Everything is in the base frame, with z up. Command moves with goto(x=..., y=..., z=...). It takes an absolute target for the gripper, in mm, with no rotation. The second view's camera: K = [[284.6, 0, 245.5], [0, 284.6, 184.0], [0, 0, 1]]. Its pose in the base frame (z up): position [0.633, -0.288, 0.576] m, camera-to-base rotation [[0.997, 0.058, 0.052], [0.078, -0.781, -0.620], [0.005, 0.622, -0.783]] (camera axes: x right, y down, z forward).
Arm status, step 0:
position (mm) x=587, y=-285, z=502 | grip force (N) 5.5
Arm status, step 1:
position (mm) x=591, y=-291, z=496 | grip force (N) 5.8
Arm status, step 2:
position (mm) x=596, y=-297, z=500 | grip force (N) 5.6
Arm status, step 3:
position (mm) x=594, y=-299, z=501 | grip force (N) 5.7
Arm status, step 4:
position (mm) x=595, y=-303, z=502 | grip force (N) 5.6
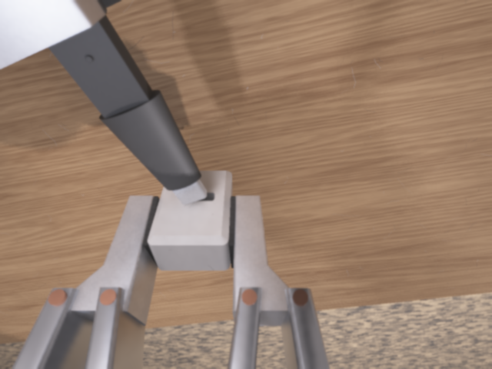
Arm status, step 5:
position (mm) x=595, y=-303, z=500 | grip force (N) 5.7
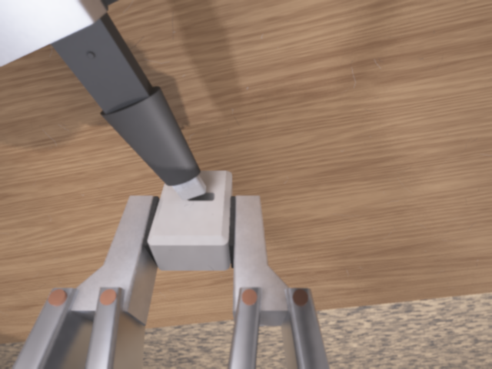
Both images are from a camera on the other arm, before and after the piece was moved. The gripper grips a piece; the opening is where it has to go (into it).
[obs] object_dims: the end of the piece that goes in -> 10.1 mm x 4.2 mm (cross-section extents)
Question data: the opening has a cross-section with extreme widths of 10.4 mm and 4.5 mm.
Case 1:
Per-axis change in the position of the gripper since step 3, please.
x=1, y=-4, z=-1
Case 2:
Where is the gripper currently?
x=595, y=-303, z=500
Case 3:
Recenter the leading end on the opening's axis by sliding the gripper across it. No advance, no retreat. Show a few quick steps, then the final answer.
Now at x=595, y=-303, z=500
Move by x=2, y=0, z=0
x: 595 + 2 = 597
y: -303 + 0 = -303
z: 500 + 0 = 500
=> goto(x=597, y=-303, z=500)
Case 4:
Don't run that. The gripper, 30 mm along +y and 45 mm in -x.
goto(x=550, y=-273, z=500)
